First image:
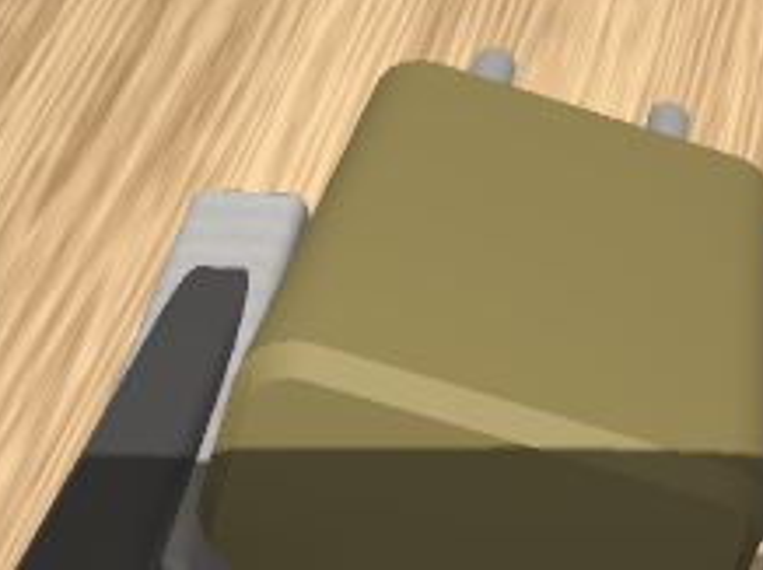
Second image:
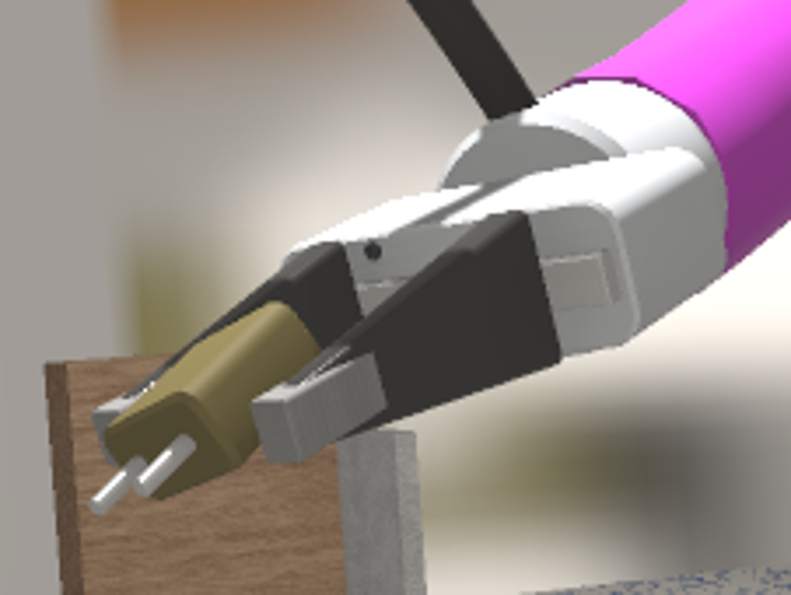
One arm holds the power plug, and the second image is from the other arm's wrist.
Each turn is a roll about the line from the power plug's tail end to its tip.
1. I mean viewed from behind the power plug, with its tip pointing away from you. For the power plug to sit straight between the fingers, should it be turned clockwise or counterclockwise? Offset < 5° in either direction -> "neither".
Counterclockwise
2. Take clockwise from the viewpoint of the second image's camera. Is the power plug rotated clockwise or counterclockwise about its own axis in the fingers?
Counterclockwise
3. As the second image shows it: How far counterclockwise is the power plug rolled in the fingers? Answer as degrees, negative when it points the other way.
16.9
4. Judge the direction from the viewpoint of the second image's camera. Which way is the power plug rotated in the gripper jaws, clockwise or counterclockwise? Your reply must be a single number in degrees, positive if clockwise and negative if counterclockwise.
-16.9
